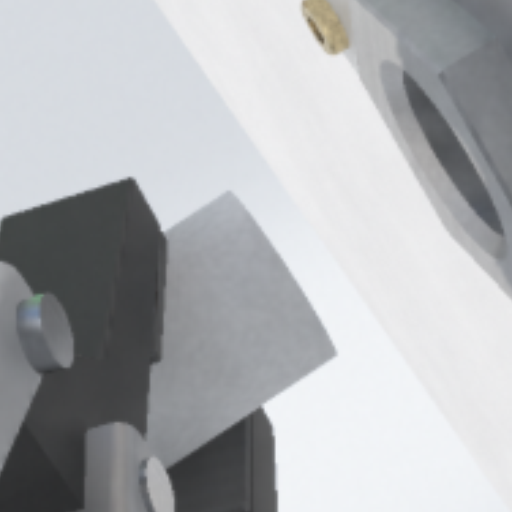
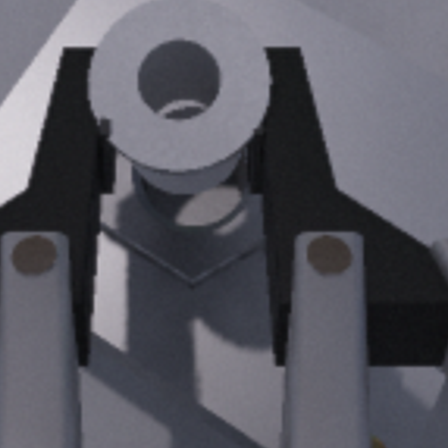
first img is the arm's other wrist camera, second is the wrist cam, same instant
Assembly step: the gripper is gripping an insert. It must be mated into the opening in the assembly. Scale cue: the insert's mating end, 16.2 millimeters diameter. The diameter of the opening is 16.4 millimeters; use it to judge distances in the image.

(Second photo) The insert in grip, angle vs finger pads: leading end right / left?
right

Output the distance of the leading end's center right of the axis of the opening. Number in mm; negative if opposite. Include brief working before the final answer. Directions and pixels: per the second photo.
Leading end at (185, 135), opening at (194, 168)
Gap along the axis ≈ 16.0 mm
Pushed straight in, it lands at (185, 167)
Its miss has a component of 8.8 px left
Scale that way ≈ 6.58 px/mm
Offset = 8.8 / 6.58 = 1.3 mm
Final answer: -1.3

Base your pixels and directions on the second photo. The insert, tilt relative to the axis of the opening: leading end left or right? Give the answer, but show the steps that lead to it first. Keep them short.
Leading end at (185, 135)
20 mm back along its center line: (179, 85)
If it were straight, that would be at (186, 85)
The difference has a component of 6.2 px left
At about 8.18 px/mm, that's 6.2 / 8.18 = 0.8 mm
Its tail end leans asin(0.8 / 20) = 2° that way, so its leading end points right
Final answer: right

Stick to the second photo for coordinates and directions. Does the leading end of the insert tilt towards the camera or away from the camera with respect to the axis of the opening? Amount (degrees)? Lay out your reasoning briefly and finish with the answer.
Leading end at (185, 135)
20 mm back along its center line: (179, 85)
If it were straight, that would be at (186, 85)
The difference has a component of 0.8 px towards the camera
At about 7.86 px/mm, that's 0.8 / 7.86 = 0.1 mm
Its tail end leans asin(0.1 / 20) = 0° that way
Final answer: 0 degrees
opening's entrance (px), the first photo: (442, 160)
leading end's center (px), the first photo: (282, 273)
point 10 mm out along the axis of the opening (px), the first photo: (339, 223)
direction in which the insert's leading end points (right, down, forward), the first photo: [0.83, -0.55, 0.09]
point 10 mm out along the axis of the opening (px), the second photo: (194, 148)
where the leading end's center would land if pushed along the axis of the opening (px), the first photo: (446, 172)
